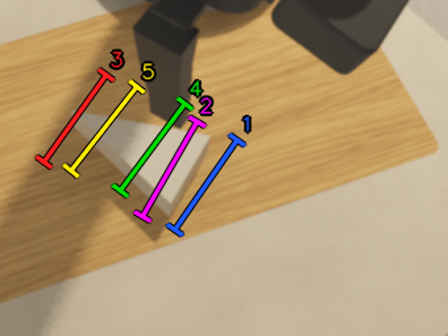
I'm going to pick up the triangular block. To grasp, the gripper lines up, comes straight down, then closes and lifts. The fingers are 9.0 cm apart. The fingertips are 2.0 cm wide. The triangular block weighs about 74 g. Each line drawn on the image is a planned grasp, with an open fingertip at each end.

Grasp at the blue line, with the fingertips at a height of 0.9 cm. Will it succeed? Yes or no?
No
